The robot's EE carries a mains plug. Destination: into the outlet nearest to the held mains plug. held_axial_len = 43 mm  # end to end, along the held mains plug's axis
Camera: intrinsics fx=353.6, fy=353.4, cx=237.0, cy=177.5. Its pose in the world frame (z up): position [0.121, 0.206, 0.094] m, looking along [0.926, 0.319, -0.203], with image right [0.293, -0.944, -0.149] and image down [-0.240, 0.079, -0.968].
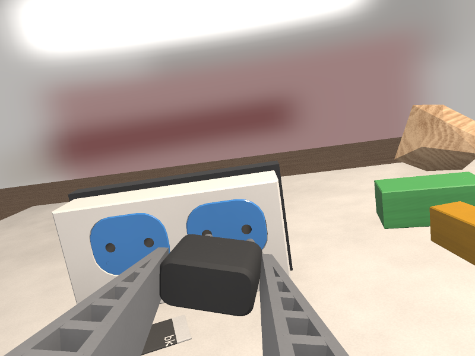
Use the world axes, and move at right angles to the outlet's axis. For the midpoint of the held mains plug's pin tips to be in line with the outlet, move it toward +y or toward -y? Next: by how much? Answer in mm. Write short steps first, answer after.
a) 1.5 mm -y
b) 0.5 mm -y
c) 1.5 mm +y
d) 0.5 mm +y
Move to the right ≈ -1.8 mm, along [0.27, -0.92, -0.27]
Move further from the camera ≈ -0.7 mm, along [-0.08, 0.26, -0.96]
y: -1.8 × -0.92 + -0.7 × 0.26 = 1.5 mm
Answer: c
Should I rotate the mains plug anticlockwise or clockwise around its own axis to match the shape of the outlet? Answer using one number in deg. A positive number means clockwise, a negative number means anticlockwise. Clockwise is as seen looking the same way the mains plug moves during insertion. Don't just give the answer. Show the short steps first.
Across its tip, its midline runs from (204, 237) to (255, 243)
Matched to the outlet, that would run from (205, 242) to (254, 238)
So it's rolled about 12° clockwise
Answer: -12
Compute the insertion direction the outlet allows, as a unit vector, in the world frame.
[0.96, 0.28, 0.00]
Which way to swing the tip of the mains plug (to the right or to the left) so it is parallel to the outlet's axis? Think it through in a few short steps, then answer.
Tip at (229, 240)
30 mm back along its center line: (213, 270)
If it were straight, that would be at (226, 271)
The difference has a component of 12.1 px to the left
At about 2.71 px/mm, that's 12.1 / 2.71 = 4.5 mm
Its back end leans asin(4.5 / 30) = 9° that way, so its tip points to the right
Answer: Left
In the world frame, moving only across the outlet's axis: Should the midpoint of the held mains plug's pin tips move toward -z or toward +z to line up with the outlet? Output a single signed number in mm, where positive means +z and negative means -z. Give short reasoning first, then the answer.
Move to the right ≈ -1.8 mm, along [0.27, -0.92, -0.27]
Move further from the camera ≈ -0.7 mm, along [-0.08, 0.26, -0.96]
z: -1.8 × -0.27 + -0.7 × -0.96 = 1.2 mm
Answer: 1.2
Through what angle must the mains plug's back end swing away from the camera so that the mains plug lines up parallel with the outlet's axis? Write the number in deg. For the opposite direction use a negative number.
-1
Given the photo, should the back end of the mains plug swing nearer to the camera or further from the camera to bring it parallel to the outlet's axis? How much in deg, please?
1° nearer
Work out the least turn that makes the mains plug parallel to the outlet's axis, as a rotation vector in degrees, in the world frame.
[0, -1, 9]
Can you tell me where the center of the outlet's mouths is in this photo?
(226, 232)
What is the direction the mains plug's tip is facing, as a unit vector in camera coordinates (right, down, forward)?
[0.17, -0.21, 0.96]
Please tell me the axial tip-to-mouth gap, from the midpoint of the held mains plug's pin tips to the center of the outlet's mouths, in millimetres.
8.0
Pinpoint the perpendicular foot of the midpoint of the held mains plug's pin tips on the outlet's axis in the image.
(225, 238)
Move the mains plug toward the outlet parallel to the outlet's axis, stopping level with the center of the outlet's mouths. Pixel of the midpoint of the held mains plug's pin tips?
(230, 233)
